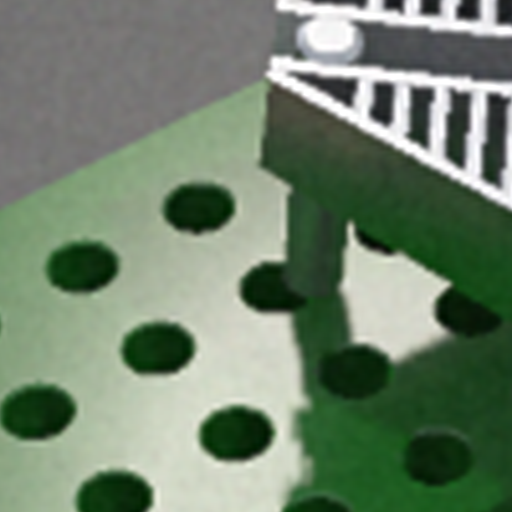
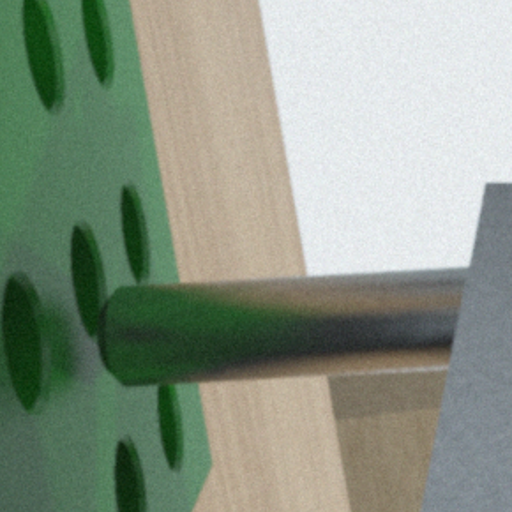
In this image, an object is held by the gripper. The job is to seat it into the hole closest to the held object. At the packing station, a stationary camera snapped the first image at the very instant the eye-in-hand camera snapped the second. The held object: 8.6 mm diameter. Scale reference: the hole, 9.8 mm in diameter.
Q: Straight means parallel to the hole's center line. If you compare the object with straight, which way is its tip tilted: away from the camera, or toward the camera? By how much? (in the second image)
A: Away from the camera, 6.7 degrees
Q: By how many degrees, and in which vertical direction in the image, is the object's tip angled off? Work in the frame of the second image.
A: 3.3° up
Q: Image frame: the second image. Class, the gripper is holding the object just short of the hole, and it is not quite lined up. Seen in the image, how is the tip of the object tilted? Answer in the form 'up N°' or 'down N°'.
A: up 3.3°
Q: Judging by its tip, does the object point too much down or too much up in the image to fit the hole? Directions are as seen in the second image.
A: up
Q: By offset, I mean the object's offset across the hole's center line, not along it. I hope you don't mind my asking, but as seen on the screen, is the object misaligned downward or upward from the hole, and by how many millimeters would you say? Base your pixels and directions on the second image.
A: Downward, 5.0 mm
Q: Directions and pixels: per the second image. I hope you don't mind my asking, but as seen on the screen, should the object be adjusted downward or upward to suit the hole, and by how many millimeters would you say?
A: Upward, 5.0 mm
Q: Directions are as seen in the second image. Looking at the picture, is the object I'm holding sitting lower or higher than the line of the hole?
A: lower
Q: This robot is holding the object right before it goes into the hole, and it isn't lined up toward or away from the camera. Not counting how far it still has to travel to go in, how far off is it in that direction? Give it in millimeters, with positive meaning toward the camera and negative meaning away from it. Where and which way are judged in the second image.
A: +2.2 mm
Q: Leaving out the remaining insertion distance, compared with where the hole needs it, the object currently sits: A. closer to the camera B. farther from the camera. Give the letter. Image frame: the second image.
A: A
